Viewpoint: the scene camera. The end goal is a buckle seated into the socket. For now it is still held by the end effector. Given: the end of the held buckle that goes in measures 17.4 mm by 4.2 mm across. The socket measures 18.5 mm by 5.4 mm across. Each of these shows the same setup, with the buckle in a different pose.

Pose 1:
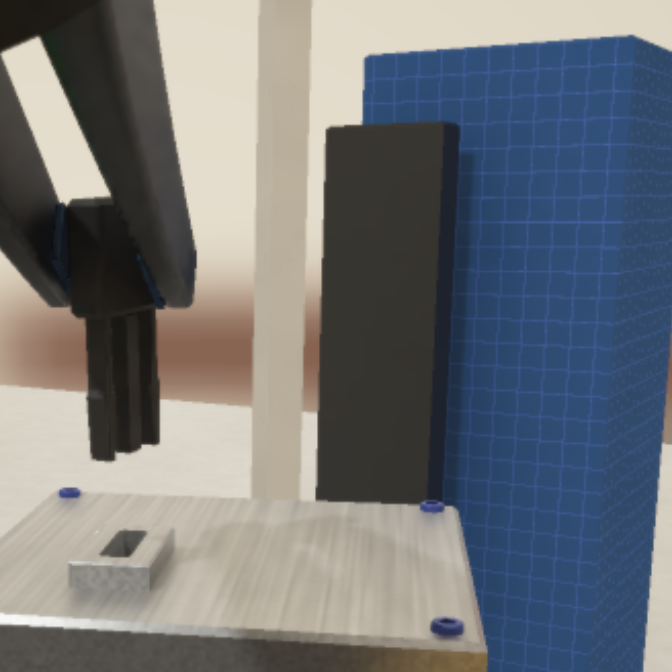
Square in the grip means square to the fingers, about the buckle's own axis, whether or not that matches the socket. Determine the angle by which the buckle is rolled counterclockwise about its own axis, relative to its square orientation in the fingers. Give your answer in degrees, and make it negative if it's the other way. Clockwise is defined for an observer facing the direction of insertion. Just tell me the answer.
-22
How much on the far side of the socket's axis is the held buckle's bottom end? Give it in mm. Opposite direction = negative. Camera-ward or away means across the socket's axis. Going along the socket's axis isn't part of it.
2

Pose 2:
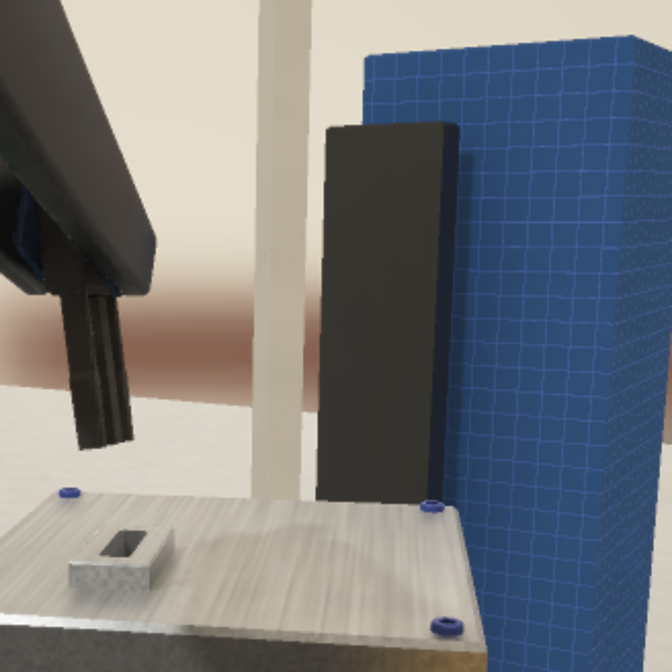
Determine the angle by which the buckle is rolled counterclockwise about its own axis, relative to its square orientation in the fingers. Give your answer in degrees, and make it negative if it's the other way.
0
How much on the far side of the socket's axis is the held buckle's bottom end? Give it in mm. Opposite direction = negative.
-14

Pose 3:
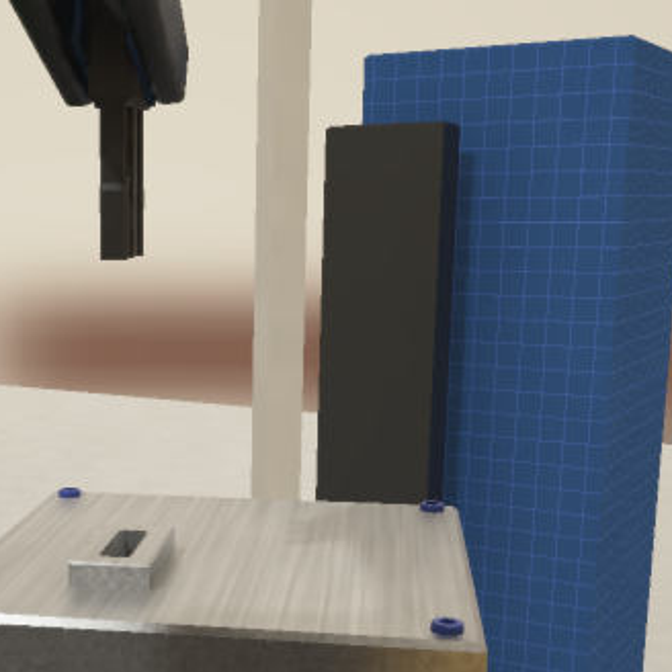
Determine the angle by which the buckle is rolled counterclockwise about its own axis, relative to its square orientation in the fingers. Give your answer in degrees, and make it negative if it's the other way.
0
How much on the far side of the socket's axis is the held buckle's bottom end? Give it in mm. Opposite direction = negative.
0

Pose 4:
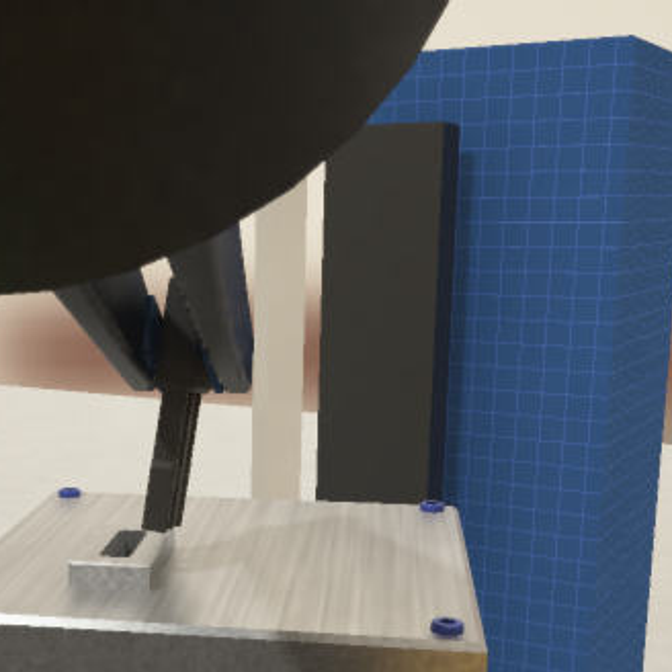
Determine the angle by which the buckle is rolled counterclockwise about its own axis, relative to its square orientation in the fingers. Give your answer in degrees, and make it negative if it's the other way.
-1
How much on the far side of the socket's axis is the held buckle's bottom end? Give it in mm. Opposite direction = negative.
1
